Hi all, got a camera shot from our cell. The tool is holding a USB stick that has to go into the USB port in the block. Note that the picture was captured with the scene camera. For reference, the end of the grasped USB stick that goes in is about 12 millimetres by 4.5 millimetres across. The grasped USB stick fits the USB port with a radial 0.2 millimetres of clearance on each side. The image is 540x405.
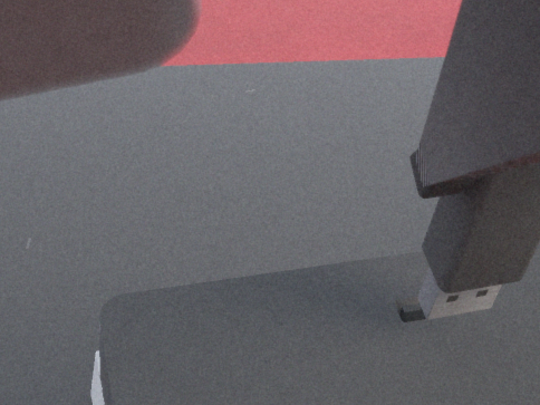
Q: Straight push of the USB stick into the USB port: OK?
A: Not yet. Tilt the USB stick's rear end 4° to the left and 5° away from the viewer, pivoting on its tip. Shift the USB stick 4 mm to the left and 4 mm away from the viewer. Then slide it straight in.

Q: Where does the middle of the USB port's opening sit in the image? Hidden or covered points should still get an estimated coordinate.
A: (431, 306)

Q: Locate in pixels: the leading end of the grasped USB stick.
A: (454, 303)

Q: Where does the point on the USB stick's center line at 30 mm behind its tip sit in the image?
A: (500, 194)

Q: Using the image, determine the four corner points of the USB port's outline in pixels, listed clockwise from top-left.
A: (393, 300), (458, 290), (468, 312), (402, 322)

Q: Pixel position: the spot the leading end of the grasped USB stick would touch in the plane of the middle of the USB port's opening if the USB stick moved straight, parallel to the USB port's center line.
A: (446, 330)

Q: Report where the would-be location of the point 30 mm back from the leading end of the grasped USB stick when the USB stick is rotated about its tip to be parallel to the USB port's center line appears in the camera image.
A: (490, 178)
